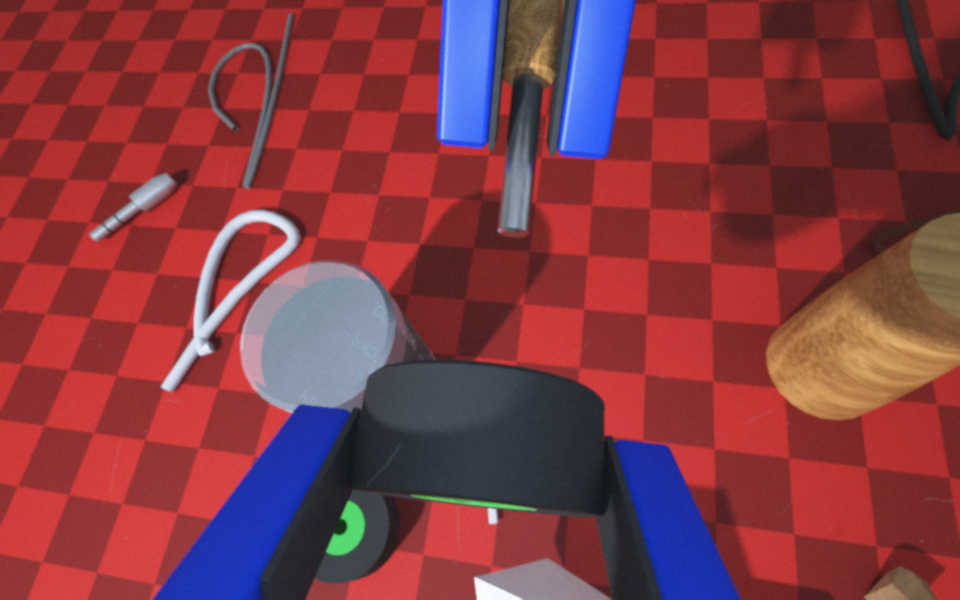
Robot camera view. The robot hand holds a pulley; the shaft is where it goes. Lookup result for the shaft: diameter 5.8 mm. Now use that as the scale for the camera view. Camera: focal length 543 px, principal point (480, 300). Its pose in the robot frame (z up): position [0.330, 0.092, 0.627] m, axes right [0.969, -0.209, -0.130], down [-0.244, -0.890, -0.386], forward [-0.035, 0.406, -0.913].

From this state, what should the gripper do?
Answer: Swing the pulley's tail end 17° to the far side, pivoting on its leading end. Shift the pulley 2.2 mm right and 3.2 mm to the far side. Then guide it straight on.
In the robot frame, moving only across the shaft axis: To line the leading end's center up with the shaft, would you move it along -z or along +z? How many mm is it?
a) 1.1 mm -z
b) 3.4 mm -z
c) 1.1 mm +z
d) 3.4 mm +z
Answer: b
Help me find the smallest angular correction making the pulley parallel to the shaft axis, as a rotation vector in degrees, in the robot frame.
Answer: [16, -5, -2]
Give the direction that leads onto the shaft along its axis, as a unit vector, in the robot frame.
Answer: [0.34, 0.90, 0.28]
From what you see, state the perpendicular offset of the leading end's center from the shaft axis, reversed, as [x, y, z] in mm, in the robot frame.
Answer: [1.9, 0.3, -3.4]
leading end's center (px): (485, 392)
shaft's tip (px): (513, 234)
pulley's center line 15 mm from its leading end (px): (475, 484)
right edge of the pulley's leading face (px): (602, 405)
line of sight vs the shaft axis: 77°
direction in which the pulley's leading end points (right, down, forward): [0.11, -0.92, 0.38]
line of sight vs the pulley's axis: 77°
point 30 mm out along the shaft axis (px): (497, 400)
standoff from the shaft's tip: 28.7 mm
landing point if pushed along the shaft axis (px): (501, 229)
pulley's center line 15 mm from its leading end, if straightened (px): (476, 482)
